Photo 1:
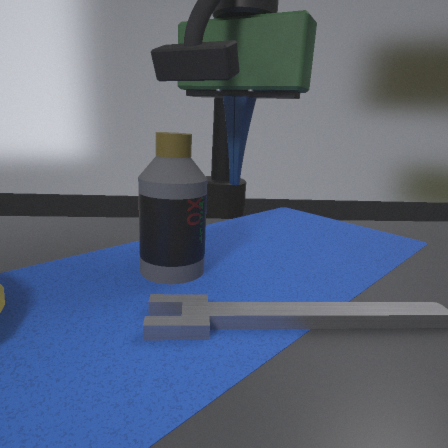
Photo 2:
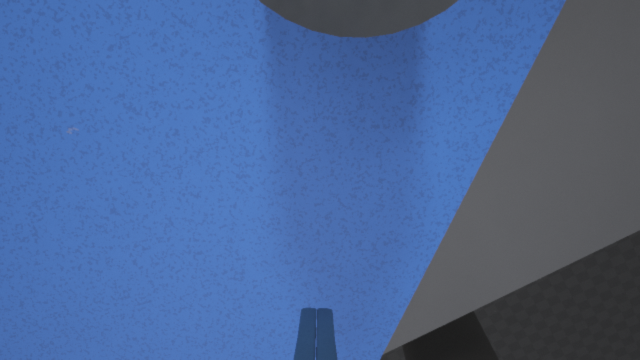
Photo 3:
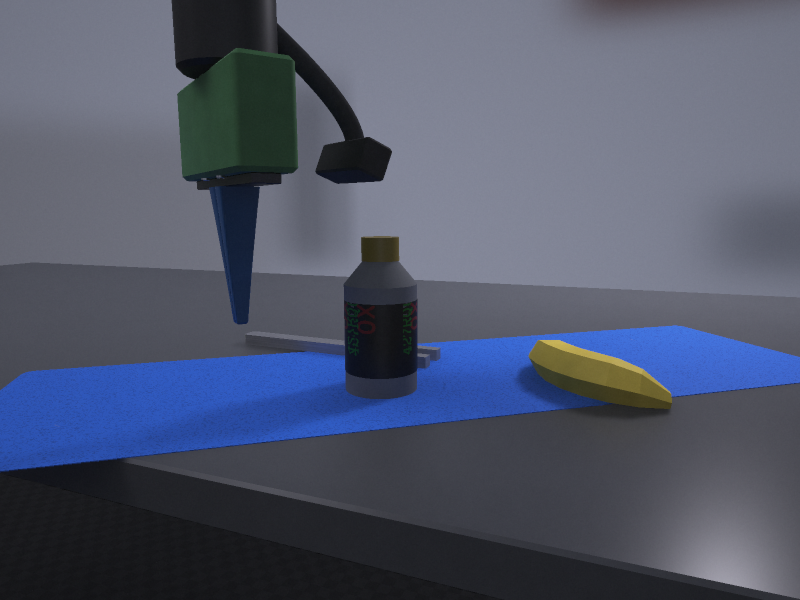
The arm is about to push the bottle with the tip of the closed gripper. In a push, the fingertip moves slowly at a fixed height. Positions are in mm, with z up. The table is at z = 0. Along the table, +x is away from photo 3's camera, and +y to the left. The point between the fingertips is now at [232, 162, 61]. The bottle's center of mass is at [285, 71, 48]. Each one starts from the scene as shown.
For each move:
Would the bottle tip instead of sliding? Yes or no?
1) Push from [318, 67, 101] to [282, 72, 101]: Yes
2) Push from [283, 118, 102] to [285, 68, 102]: Yes
